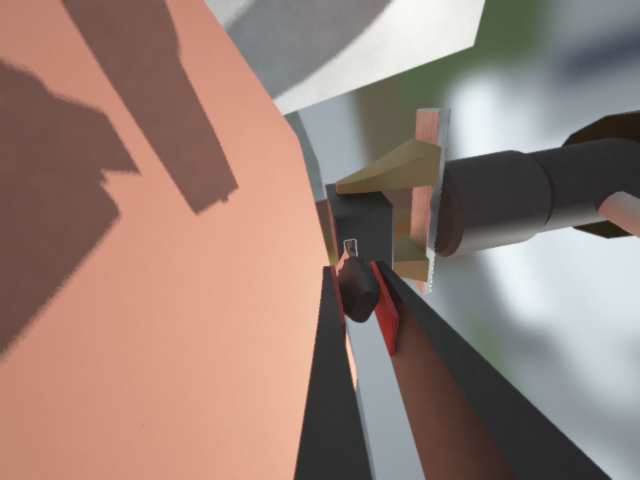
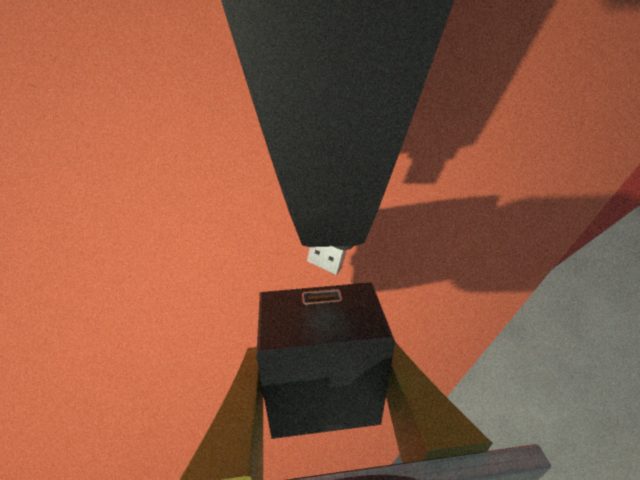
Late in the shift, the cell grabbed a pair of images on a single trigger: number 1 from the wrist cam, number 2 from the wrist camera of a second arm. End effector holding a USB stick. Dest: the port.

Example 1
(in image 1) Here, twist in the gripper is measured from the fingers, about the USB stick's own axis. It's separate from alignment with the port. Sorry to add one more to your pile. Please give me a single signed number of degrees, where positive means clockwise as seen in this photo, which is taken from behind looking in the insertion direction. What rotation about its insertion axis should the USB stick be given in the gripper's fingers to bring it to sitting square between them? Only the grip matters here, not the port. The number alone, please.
-30
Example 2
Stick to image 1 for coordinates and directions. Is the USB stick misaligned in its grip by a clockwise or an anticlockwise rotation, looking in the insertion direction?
Clockwise
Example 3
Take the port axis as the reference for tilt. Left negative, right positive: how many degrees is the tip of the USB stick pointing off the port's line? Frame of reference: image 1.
-5°
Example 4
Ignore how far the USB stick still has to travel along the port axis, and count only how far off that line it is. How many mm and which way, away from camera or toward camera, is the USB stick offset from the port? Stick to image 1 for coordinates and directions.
2.2 mm toward the camera.
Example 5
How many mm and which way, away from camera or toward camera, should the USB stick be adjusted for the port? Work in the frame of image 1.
2.2 mm away from the camera.
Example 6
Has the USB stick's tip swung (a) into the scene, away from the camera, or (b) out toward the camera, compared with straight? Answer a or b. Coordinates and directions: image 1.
a
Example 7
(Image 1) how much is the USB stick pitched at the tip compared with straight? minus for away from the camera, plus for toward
-10°
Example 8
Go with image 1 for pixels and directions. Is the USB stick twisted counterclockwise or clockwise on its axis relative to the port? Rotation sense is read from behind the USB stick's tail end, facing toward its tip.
clockwise
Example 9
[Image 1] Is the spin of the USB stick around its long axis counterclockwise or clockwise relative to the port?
clockwise
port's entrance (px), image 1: (350, 251)
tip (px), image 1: (344, 262)
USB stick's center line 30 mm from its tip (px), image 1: (360, 298)
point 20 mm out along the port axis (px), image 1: (358, 276)
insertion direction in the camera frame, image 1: [-0.06, -0.50, 0.86]
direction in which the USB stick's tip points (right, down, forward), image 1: [-0.09, -0.33, 0.94]
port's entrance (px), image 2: (321, 296)
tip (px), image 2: (324, 265)
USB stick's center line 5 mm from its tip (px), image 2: (326, 253)
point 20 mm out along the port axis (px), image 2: (321, 250)
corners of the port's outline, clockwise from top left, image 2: (303, 293), (337, 290), (340, 299), (304, 303)
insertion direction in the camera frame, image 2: [0.01, 0.84, 0.54]
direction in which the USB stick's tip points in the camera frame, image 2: [-0.17, 0.81, 0.57]
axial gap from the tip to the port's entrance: 10.3 mm
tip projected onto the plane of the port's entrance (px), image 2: (324, 287)
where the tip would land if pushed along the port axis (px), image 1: (341, 250)
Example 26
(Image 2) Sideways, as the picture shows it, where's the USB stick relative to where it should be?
Too far right
